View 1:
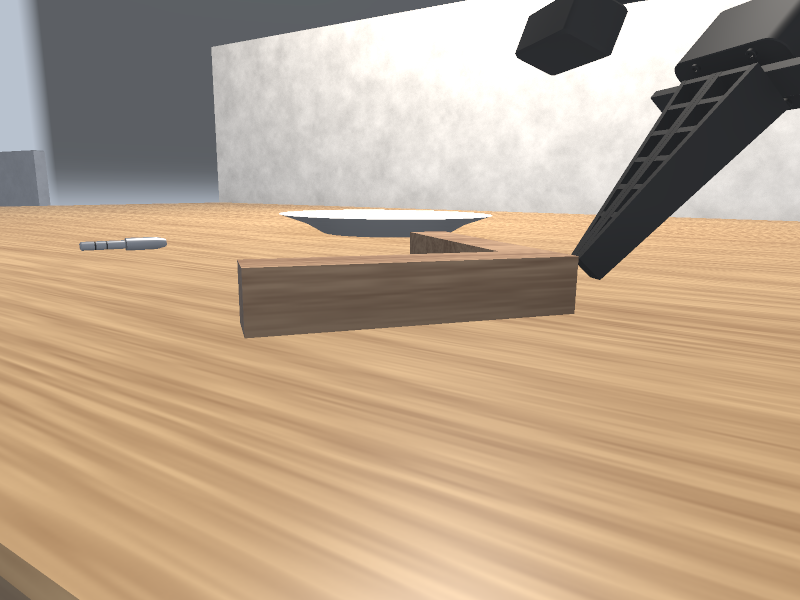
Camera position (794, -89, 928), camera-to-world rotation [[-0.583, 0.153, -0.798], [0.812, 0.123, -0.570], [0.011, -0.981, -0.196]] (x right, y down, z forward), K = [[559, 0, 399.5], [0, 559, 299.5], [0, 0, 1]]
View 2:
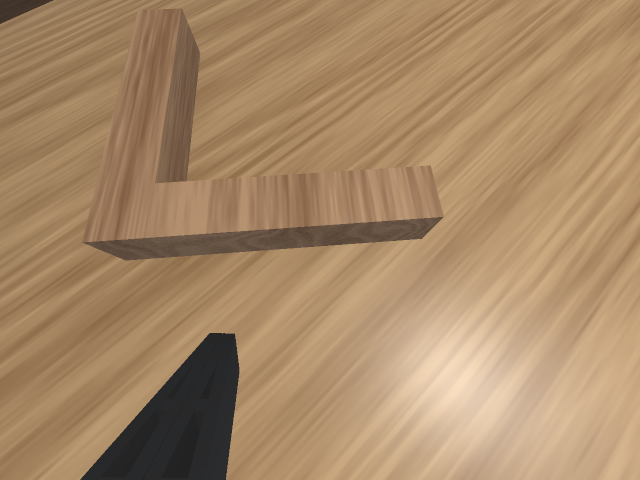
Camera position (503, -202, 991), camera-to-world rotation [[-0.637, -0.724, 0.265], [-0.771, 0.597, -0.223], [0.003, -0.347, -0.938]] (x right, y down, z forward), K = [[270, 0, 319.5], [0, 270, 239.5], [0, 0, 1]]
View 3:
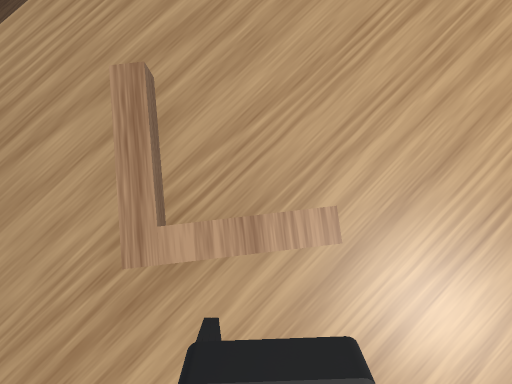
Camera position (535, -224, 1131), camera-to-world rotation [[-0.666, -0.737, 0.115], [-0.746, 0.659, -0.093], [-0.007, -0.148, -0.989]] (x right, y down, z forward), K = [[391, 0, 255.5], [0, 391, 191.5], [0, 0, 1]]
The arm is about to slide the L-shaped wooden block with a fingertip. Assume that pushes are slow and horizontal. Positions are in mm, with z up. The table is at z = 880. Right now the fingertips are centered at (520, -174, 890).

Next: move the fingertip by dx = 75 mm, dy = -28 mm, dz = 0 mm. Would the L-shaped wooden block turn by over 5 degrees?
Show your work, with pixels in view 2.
The push goes from (225, 352) to (186, 168).
In view 2, it goes mostly up.
The center of mass is at (216, 161).
The push's line passes left of the center of mass.
Pushing up, left of the center of mass, turns it clockwise.
Answer: Yes.

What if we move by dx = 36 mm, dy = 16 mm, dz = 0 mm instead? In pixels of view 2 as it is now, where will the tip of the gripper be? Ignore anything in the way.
(135, 300)

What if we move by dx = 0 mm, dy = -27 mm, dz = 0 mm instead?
(287, 301)

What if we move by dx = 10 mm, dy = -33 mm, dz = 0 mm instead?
(285, 271)

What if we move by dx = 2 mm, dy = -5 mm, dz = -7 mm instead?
(238, 339)
